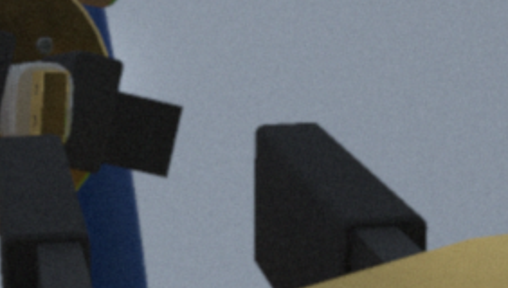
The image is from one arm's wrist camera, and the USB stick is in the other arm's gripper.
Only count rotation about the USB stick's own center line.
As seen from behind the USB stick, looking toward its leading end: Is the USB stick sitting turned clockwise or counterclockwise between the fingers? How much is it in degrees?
clockwise, 10 deg
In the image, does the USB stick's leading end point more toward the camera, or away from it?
toward
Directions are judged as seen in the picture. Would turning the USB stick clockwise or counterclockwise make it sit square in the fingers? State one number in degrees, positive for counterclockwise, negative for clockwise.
-10
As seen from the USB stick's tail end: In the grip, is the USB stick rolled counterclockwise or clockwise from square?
clockwise
